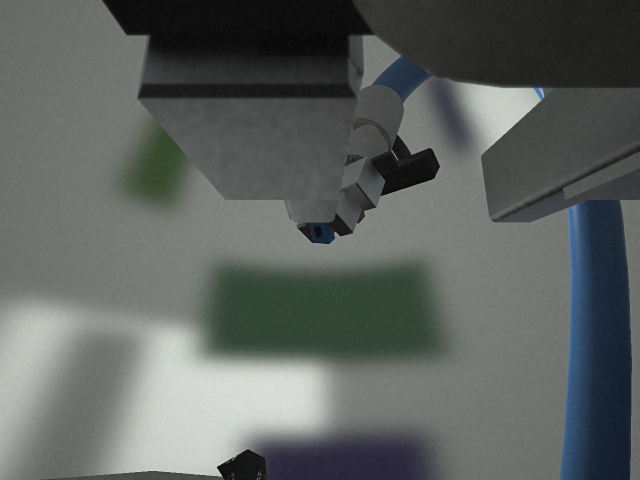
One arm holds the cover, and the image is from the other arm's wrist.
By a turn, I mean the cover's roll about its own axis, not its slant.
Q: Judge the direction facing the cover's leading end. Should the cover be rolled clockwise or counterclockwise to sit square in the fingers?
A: Counterclockwise
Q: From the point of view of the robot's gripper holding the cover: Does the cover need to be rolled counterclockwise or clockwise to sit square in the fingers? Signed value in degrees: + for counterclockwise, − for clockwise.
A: -16
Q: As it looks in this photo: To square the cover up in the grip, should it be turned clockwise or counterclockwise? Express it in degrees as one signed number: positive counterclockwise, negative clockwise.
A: 16
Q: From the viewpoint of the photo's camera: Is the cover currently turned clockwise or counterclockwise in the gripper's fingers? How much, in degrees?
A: Clockwise, 16°
